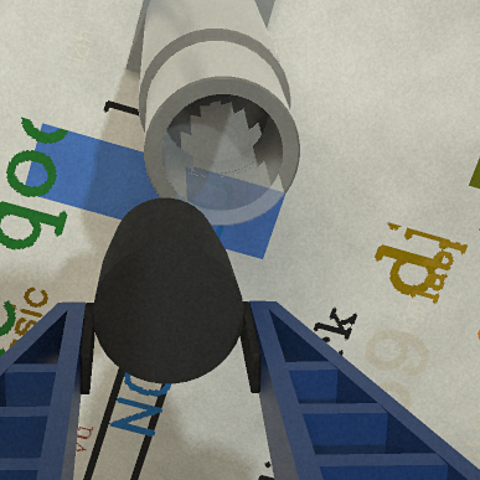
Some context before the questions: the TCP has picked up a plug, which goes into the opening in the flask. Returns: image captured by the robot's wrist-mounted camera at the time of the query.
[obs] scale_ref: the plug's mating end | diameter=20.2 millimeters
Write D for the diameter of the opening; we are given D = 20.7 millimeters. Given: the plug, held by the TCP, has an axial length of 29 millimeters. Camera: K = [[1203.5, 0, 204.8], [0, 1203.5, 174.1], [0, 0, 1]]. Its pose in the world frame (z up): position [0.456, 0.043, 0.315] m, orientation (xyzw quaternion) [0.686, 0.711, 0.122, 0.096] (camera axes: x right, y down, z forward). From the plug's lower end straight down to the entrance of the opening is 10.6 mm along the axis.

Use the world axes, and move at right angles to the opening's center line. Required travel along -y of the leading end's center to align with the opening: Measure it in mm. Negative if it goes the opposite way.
-9.4
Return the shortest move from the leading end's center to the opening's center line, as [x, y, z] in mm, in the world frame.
[-13.2, 9.4, 0.0]
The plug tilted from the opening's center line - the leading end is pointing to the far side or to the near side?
far side
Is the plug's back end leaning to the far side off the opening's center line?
no
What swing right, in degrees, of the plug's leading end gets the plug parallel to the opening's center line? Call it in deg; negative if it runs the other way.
1.3
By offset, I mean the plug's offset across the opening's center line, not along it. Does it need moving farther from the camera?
No.
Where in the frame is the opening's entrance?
(222,153)
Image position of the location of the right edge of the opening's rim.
(282,149)
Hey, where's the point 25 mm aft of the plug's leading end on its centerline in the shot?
(167,303)
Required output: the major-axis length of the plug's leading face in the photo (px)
102 px
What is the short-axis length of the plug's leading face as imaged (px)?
96 px
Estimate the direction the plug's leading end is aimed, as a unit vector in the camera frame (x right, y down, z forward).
[-0.05, -0.27, 0.96]
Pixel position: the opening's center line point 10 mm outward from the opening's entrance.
(225,170)
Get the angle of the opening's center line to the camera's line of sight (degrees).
16.9°
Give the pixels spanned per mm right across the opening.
5.9
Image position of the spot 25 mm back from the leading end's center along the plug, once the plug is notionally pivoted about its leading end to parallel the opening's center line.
(164,309)
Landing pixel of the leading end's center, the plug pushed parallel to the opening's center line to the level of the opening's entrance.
(164,224)
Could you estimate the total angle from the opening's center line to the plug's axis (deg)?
2.2°
